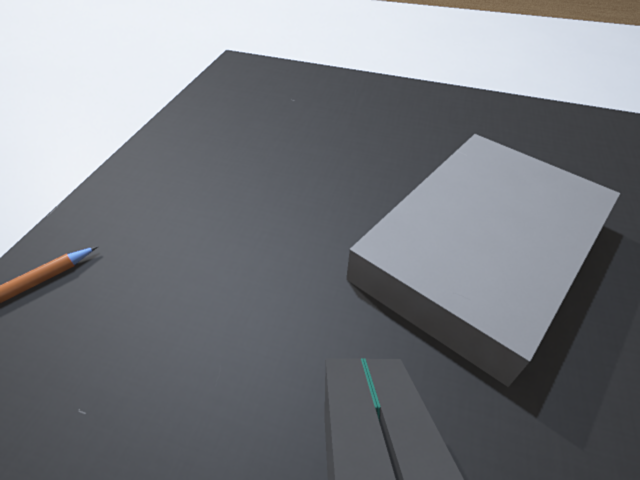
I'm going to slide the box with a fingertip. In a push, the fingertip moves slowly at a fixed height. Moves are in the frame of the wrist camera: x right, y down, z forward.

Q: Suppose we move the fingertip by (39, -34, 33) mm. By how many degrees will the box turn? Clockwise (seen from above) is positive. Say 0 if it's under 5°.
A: 0

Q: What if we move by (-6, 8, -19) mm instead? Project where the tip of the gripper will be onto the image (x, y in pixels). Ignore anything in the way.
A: (351, 432)

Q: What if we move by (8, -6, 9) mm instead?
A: (379, 365)

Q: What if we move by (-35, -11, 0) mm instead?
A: (271, 360)

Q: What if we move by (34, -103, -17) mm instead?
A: (466, 102)
